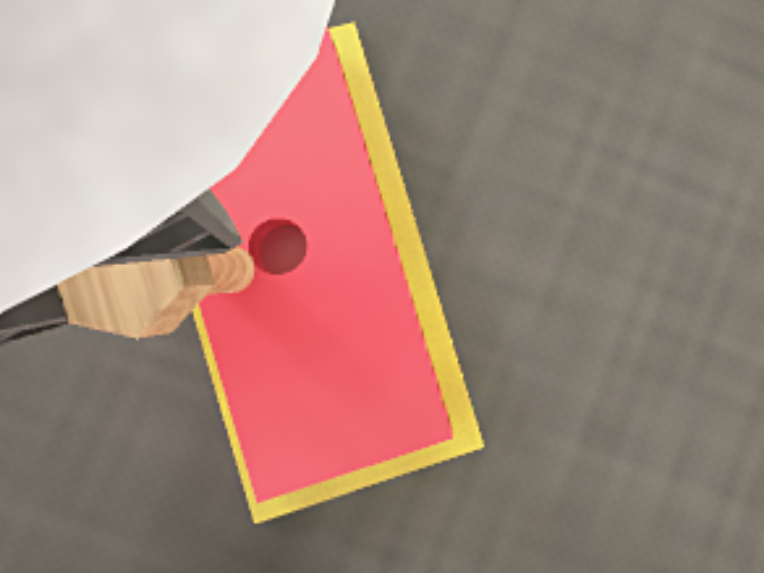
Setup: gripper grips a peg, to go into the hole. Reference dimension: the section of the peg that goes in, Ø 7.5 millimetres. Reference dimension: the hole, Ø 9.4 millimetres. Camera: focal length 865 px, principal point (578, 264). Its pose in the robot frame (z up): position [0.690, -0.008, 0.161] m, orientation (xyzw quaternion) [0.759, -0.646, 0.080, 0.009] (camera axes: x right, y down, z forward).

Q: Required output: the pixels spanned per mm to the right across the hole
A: 6.3

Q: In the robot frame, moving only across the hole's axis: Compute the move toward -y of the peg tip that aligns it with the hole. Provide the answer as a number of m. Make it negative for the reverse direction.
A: +0.006

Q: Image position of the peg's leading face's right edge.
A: (254, 269)

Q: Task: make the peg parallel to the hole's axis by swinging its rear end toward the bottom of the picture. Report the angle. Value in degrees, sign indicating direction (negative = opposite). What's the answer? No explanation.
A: -5

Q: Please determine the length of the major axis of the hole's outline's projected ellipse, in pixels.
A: 59 px

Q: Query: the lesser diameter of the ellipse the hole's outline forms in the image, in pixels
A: 56 px

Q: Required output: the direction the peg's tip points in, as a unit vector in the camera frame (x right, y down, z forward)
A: [0.00, 0.00, 1.00]

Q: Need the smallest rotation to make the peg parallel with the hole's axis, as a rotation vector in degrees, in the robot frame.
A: [7, 6, 0]

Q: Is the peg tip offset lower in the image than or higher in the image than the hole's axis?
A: Lower

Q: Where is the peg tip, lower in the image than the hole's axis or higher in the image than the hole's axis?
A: Lower

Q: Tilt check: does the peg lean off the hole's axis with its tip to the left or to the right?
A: Right

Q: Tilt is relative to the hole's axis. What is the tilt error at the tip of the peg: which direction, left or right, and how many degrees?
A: Right, 8°

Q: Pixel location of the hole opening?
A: (277, 246)

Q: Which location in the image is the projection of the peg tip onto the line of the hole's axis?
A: (276, 245)

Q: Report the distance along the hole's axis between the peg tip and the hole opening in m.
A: Unclear from nearly end-on: probably 0.000 to 0.013 m. A side view would settle it.

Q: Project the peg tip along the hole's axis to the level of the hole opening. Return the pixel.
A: (232, 269)

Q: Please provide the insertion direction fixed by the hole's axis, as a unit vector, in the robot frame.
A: [0.00, 0.00, -1.00]

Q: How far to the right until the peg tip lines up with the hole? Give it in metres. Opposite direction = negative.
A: +0.007

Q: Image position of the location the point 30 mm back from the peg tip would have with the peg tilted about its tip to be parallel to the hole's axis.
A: (169, 249)
